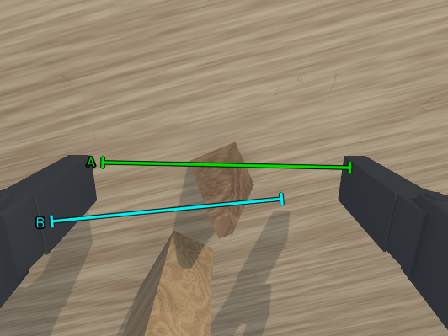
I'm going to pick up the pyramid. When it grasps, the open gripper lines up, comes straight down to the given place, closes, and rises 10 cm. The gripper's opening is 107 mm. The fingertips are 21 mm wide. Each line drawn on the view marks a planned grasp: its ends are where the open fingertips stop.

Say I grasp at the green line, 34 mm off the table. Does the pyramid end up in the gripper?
No
